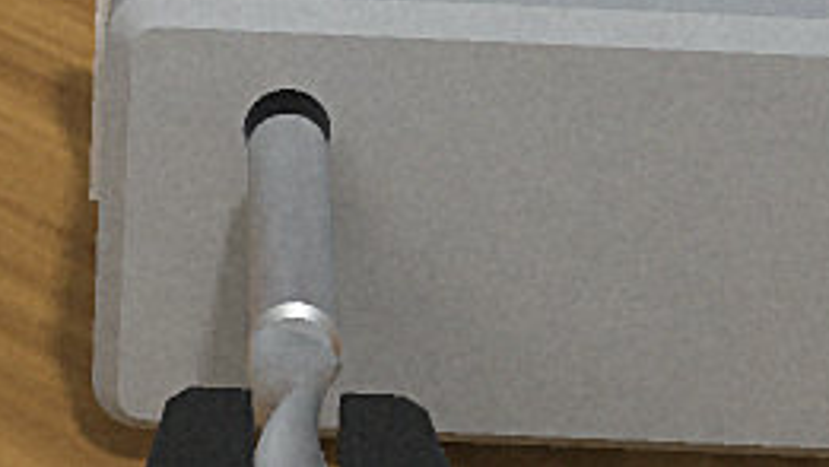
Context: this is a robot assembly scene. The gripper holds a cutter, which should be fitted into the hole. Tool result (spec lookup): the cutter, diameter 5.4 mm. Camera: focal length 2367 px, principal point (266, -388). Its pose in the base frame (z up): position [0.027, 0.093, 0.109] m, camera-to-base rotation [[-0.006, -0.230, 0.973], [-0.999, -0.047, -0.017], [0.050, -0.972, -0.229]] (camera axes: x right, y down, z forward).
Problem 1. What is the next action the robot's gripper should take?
It's lined up and straight, so slide it straight in.

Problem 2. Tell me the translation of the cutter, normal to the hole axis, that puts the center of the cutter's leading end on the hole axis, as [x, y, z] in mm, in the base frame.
[0.0, 0.0, -0.2]

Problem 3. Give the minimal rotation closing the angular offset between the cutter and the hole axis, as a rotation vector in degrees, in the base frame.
[0, 0, 0]

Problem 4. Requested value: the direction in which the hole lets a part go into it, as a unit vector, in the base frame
[1.00, 0.00, 0.00]
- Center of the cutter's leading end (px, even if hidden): (287, 147)
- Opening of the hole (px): (287, 129)
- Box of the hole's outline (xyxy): [243, 89, 330, 169]
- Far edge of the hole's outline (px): (288, 169)
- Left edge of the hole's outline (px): (243, 131)
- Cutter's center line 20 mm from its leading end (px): (292, 297)
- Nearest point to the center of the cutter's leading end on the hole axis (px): (287, 149)
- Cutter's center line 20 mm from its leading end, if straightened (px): (292, 297)
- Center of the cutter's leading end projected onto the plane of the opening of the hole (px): (286, 127)
